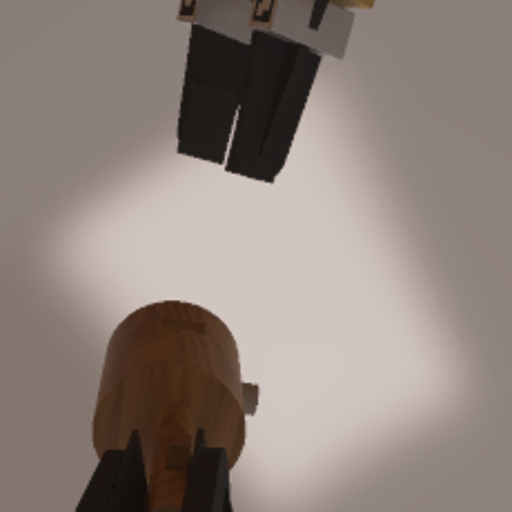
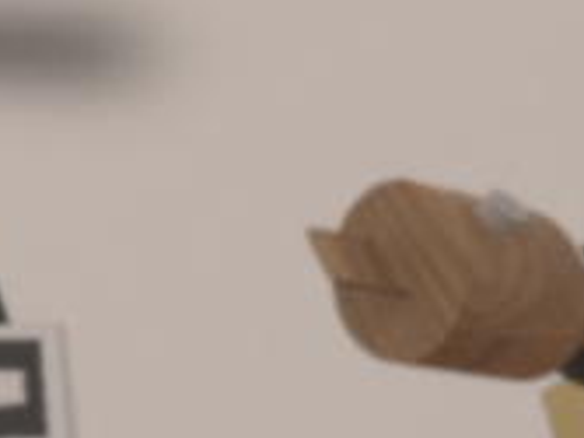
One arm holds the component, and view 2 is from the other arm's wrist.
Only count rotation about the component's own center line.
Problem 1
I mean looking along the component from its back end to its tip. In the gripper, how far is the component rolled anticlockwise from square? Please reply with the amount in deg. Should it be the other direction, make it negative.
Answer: -16

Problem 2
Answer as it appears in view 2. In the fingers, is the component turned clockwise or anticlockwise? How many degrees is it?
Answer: 16° anticlockwise
